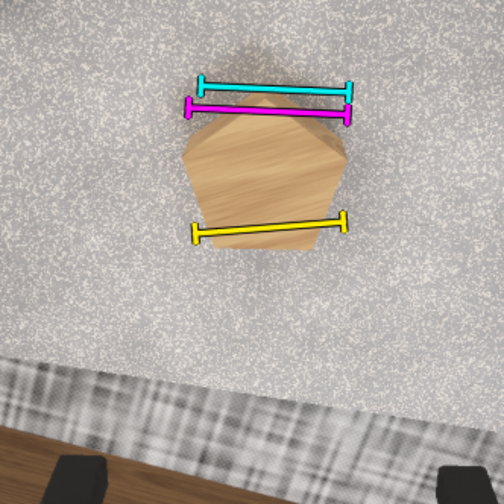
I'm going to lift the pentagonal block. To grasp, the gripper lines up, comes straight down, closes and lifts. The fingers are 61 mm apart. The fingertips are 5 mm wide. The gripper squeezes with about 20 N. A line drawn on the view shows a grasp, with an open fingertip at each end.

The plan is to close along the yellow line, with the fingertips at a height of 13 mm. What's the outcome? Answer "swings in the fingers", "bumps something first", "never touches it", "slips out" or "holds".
holds
